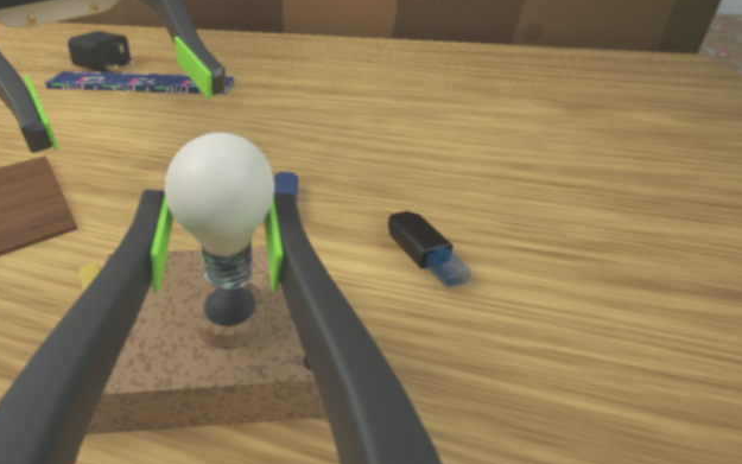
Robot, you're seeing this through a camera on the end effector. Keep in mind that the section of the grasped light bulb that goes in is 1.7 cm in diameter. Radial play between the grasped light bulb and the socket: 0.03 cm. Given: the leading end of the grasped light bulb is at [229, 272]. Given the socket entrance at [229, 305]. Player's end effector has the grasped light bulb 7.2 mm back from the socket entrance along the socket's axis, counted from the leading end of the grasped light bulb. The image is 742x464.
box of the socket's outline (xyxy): [203, 285, 255, 326]
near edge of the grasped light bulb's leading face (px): [231, 289]
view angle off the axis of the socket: 43 degrees
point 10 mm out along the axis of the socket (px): [227, 283]
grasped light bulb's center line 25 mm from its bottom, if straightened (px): [224, 214]
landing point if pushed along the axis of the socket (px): [230, 287]
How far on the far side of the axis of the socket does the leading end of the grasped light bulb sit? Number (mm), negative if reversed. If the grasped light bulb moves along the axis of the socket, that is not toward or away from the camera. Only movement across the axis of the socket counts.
7.8
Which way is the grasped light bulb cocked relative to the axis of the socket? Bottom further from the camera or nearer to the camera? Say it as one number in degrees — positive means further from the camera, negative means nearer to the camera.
3
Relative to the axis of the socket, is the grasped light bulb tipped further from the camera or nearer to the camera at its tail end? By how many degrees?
3 degrees nearer
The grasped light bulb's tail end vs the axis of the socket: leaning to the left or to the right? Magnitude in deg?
1 degree left
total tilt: 3 degrees
